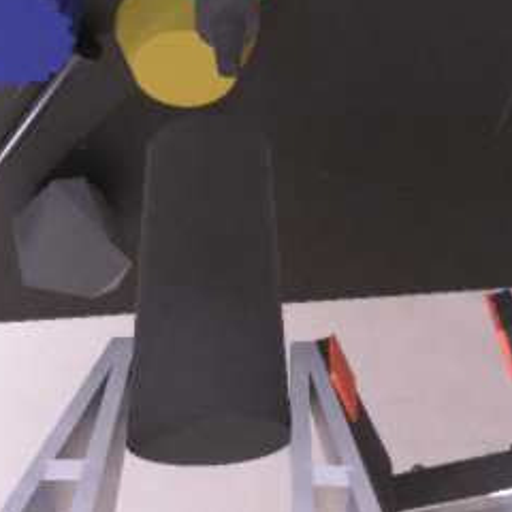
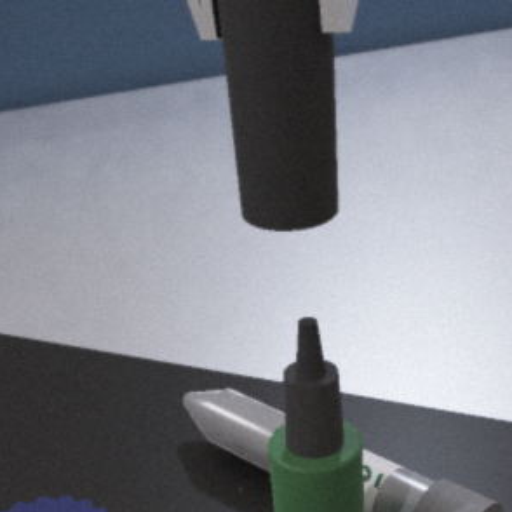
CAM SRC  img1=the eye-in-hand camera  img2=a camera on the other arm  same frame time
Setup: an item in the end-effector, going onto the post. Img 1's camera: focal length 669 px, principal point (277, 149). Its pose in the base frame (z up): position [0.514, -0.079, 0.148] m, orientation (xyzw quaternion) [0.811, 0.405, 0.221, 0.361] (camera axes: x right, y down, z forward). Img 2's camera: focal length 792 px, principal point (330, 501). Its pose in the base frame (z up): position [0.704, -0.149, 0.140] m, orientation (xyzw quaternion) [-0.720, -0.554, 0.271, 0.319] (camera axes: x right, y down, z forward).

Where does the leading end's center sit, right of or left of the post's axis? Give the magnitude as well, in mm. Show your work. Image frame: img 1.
Leading end at (208, 154), post at (228, 69)
Gap along the axis ≈ 19.2 mm
Pushed straight on, it lands at (208, 60)
Its miss has a component of 20.1 px left
Scale that way ≈ 6.35 px/mm
Offset = 20.1 / 6.35 = 3.2 mm
=> Left, 3.2 mm
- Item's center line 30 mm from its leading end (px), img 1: (209, 365)
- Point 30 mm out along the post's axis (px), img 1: (233, 227)
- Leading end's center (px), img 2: (290, 212)
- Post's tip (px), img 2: (307, 321)
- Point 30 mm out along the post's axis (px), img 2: (297, 152)
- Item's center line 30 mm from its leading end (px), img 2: (276, 11)
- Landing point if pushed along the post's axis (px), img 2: (297, 313)
